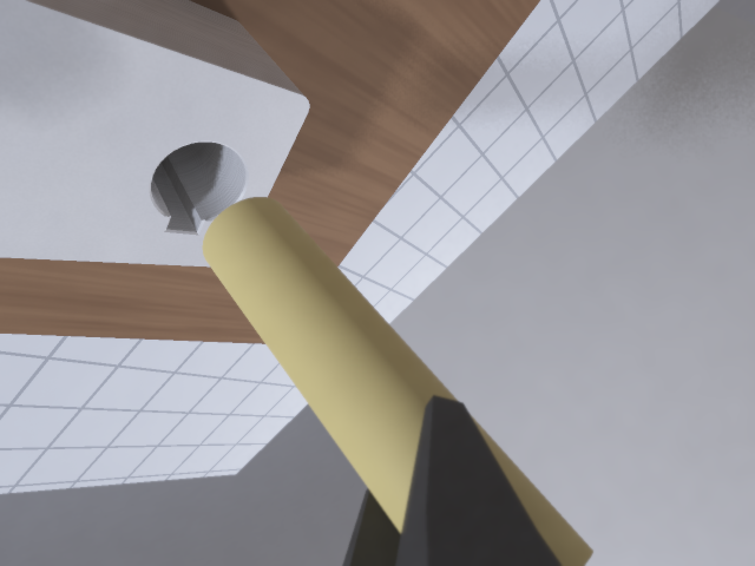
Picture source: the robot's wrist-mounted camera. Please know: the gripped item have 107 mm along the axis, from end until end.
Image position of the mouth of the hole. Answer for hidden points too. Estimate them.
(201, 184)
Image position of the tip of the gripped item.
(247, 235)
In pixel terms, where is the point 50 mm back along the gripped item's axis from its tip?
(352, 366)
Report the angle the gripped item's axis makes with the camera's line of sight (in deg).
48°
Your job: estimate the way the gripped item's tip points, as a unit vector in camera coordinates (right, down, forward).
[-0.60, -0.64, 0.48]
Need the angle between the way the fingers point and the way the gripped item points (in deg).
40°
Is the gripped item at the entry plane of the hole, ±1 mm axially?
No
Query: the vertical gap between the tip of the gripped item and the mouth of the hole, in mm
30.0 mm
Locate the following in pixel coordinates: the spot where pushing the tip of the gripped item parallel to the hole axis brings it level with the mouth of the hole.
(210, 173)
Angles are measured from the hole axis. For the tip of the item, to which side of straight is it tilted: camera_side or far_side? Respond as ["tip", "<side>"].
["tip", "camera_side"]
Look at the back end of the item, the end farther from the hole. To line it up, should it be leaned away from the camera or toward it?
Toward it
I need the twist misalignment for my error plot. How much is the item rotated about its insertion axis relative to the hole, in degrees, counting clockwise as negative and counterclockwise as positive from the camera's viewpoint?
10°
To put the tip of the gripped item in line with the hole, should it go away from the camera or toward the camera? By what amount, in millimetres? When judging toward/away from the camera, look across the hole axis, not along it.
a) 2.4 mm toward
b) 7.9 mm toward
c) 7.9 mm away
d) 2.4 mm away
d
